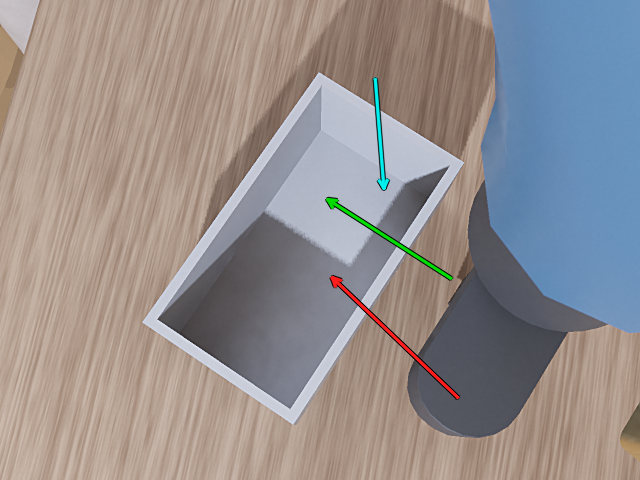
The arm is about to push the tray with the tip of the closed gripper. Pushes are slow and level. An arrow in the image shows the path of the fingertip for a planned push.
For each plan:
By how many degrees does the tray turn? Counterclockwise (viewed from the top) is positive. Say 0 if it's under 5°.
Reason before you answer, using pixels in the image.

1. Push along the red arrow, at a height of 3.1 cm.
Center of mass: [307, 257]
Path: [457, 397] to [332, 277]
The line of the push goes through the center of mass.
That leaves almost no lever to turn it.
Answer: 0
